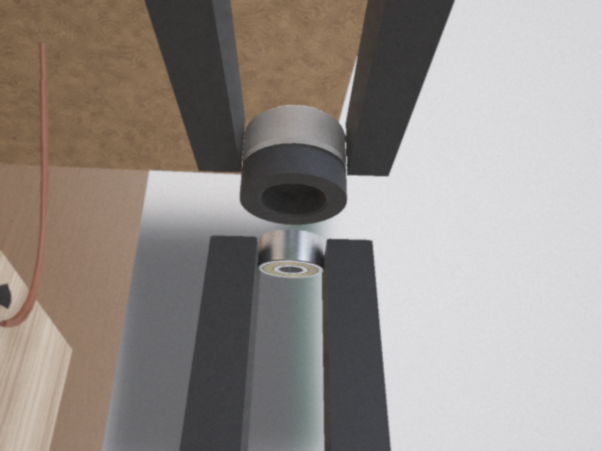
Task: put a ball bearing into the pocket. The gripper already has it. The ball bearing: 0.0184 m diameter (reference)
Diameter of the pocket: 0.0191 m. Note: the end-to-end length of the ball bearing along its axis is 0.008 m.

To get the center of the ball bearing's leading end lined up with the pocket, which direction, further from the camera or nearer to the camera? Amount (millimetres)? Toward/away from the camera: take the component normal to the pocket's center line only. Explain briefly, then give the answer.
Leading end at (292, 240), pocket at (293, 201)
Gap along the axis ≈ 11.5 mm
Pushed straight in, it lands at (293, 205)
Its miss has a component of 3.4 px further from the camera
Scale that way ≈ 1.61 px/mm
Offset = 3.4 / 1.61 = 2.1 mm
So: 2.1 mm nearer
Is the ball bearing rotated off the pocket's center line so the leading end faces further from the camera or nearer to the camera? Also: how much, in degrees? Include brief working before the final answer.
Leading end at (292, 240)
10 mm back along its center line: (290, 275)
If it were straight, that would be at (291, 274)
The difference has a component of 1.0 px further from the camera
At about 1.2 px/mm, that's 1.0 / 1.2 = 0.8 mm
Its back end leans asin(0.8 / 10) = 5° that way, so its leading end points nearer to the camera
So: 5° nearer
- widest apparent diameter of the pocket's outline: 66 px
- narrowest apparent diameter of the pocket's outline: 31 px
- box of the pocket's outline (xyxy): [260, 185, 326, 216]
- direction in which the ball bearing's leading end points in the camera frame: [0.04, -0.94, 0.35]
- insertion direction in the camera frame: [0.02, -0.90, 0.43]
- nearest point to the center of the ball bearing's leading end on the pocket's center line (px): (292, 237)
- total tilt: 5°
